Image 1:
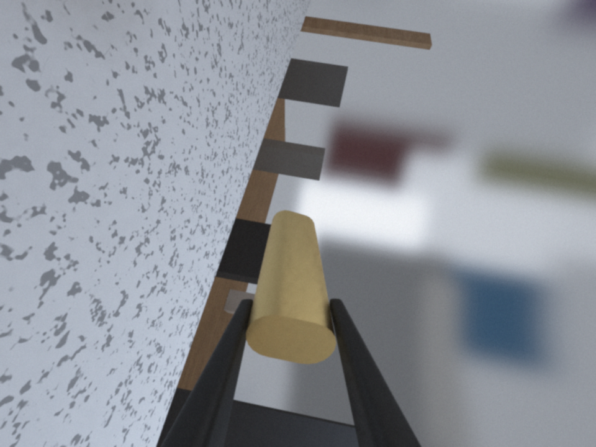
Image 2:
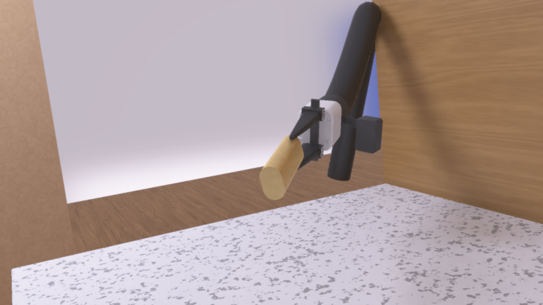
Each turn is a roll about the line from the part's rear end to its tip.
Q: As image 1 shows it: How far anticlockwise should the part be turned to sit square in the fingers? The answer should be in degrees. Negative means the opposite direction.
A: 16.0
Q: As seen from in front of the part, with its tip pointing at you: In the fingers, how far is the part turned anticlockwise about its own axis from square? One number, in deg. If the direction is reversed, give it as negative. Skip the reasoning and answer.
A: 16.0
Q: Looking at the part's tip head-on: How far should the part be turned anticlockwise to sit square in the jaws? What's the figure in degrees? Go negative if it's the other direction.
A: -16.0
